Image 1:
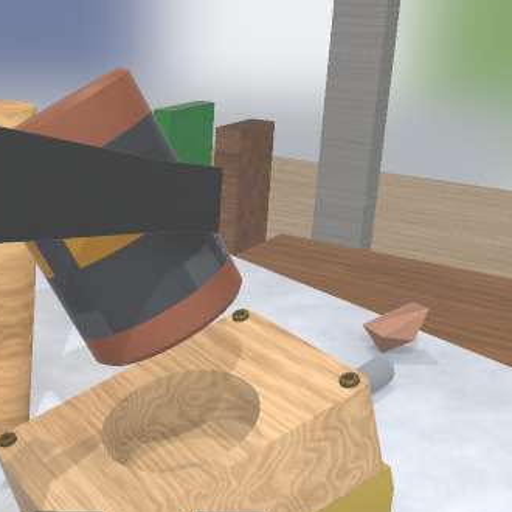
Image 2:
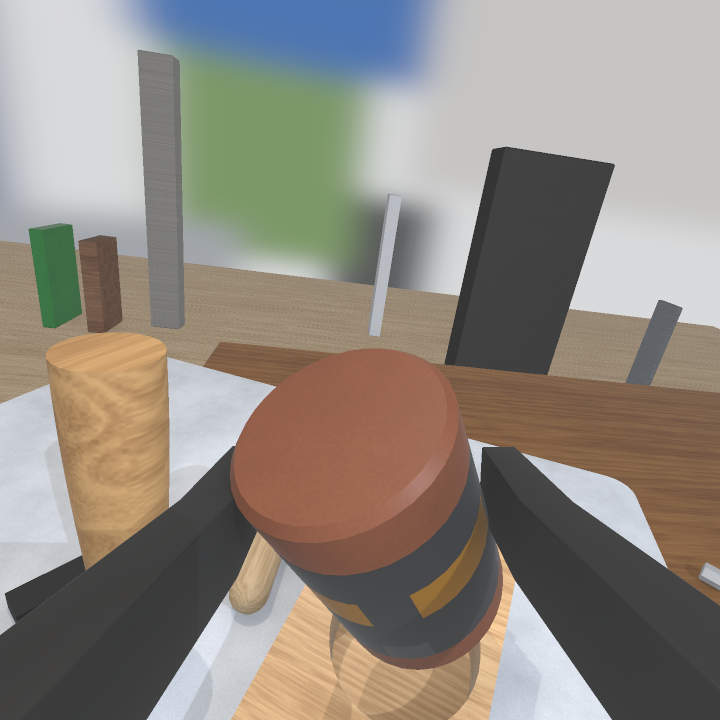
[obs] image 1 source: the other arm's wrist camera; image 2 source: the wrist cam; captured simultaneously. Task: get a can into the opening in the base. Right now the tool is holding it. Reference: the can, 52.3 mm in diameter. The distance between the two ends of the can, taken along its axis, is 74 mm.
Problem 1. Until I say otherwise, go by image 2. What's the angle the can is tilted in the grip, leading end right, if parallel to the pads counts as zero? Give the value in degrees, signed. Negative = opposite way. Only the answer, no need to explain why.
18
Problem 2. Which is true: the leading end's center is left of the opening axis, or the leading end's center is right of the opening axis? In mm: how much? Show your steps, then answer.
Leading end at [418, 574], opening at [404, 634]
Gap along the axis ≈ 34.6 mm
Pushed straight in, it lands at [410, 618]
Its miss has a component of 4.0 px right
Scale that way ≈ 2.83 px/mm
Offset = 4.0 / 2.83 = 1.4 mm
=> Right, 1.4 mm
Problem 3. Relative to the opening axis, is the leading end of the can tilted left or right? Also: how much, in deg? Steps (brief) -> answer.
Leading end at [418, 574]
50 mm back along its center line: [370, 485]
If it were straight, that would be at [434, 479]
The difference has a component of 62.0 px left
At about 4.06 px/mm, that's 62.0 / 4.06 = 15.3 mm
Its tail end leans asin(15.3 / 50) = 18° that way, so its leading end points right
=> Right, 18 deg
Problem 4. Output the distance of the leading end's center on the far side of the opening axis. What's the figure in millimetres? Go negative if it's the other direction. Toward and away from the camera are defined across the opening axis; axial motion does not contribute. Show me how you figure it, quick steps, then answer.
Image 2: leading end at [418, 574], opening at [404, 634]
Image 1: leading end at [170, 321], opening at [179, 417]
Let g be the gap along the axis, d the offset away from image 2's camera, and s the offset to the right in image 2
s ≈ 1.4 mm
In image 2 it looks 17.0 mm out along the axis: 0.33 g + 0.94 d - 0.01 s = 17.0
In image 1 it looks 29.3 mm out along the axis: 0.81 g + 0.3 d - 0.49 s = 29.3
Solving: g = 34.8 mm, d = 5.9 mm
=> 5.9
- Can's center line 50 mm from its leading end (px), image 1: [89, 182]
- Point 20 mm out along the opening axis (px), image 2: [407, 611]
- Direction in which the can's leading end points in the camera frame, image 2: [0.31, 0.74, 0.59]
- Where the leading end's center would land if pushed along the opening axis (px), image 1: [195, 409]
